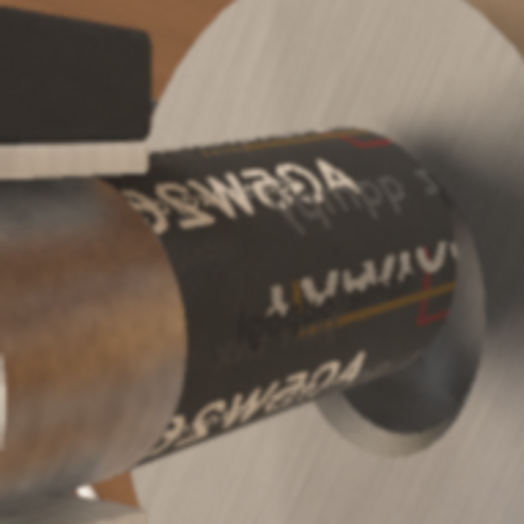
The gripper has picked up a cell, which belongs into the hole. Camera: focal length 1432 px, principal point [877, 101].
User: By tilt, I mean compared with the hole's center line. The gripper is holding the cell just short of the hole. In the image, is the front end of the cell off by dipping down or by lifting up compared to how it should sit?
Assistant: up

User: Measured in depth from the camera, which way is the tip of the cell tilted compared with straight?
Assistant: Away from the camera
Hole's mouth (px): [379, 304]
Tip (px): [354, 251]
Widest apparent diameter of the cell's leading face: 249 px
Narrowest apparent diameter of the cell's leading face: 198 px
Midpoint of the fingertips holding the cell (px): [75, 330]
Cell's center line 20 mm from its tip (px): [202, 289]
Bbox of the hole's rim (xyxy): [297, 171, 470, 438]
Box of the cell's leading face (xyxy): [257, 127, 458, 374]
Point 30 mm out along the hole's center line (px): [93, 344]
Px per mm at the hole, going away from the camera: 6.2
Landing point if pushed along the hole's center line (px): [377, 249]
